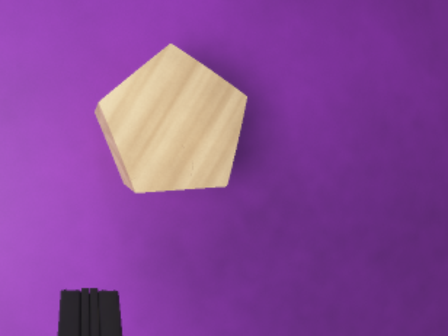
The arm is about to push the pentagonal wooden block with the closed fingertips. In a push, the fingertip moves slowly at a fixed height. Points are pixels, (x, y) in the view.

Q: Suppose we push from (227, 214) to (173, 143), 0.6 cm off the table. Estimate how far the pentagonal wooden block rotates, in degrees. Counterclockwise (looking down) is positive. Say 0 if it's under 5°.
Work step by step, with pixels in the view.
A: In the view, it goes mostly up.
The center of mass is at (166, 126). Projected to the push's height, it's at (160, 127).
The push's line passes through the center of mass.
Pushing up, through the center of mass, slides it with almost no turn.
Answer: 0
